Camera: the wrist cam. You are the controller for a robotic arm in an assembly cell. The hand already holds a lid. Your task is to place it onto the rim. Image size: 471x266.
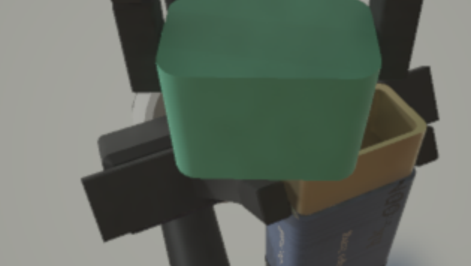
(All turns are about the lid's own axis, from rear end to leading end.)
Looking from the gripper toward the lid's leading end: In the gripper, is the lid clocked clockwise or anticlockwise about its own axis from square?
clockwise
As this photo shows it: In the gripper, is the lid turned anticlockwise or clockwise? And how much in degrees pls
4.3° clockwise
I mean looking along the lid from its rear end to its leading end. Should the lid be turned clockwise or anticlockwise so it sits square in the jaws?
anticlockwise
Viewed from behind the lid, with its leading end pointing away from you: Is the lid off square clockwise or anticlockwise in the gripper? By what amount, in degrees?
4.3° clockwise
